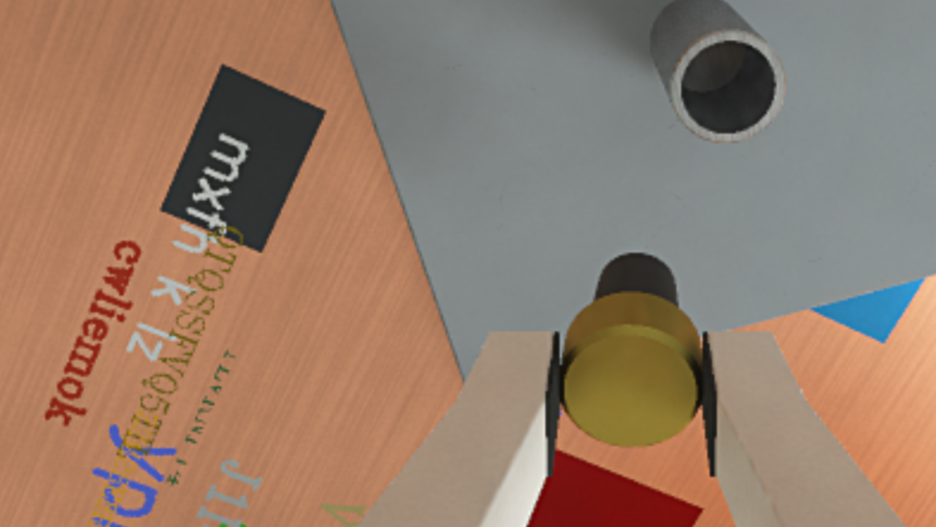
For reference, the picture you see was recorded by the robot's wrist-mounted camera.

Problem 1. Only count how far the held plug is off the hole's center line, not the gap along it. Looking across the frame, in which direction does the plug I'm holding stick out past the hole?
To the left.
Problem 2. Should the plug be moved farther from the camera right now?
No
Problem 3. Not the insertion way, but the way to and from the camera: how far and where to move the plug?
26.6 mm closer to the camera
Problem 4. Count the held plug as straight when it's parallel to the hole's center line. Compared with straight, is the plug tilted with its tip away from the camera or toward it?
It's tilted with its tip toward the camera.
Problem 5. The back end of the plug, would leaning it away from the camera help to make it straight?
No
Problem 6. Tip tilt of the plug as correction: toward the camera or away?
As correction, the tip should be tilted 3° away from the camera.
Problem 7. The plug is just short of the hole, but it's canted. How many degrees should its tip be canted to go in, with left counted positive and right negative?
+8°
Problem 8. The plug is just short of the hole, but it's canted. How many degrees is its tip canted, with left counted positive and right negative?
-8°
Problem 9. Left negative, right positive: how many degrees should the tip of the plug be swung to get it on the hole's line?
-8°
